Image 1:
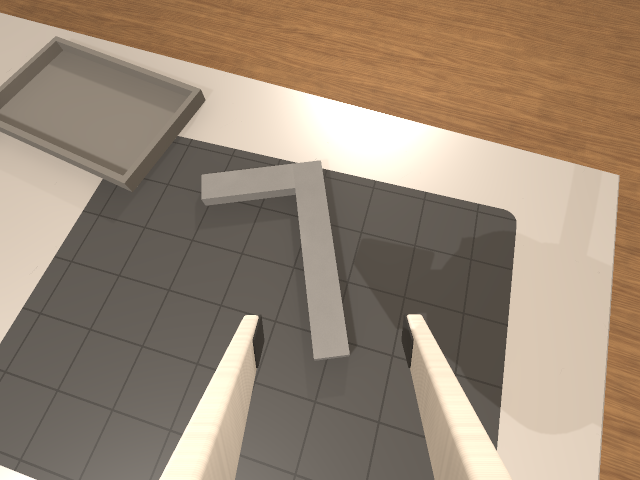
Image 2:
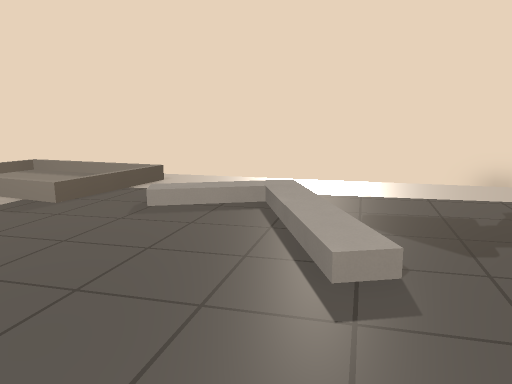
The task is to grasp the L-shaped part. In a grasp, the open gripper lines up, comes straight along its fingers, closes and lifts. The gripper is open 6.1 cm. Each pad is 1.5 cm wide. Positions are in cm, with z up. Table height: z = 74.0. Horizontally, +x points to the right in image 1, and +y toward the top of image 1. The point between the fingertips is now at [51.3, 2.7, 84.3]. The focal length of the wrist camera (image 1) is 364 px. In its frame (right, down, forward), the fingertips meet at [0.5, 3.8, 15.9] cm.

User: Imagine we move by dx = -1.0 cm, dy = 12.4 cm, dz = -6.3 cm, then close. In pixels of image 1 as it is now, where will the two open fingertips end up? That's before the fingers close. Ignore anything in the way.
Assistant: [275, 173] and [358, 172]

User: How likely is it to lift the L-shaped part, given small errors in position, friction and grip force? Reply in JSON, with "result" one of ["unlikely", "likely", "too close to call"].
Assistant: {"result": "unlikely"}

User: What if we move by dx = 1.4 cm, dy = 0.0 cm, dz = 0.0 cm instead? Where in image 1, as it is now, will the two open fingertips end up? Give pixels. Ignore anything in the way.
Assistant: [294, 327] and [434, 326]

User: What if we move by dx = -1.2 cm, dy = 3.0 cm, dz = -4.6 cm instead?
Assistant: [260, 290] and [364, 289]
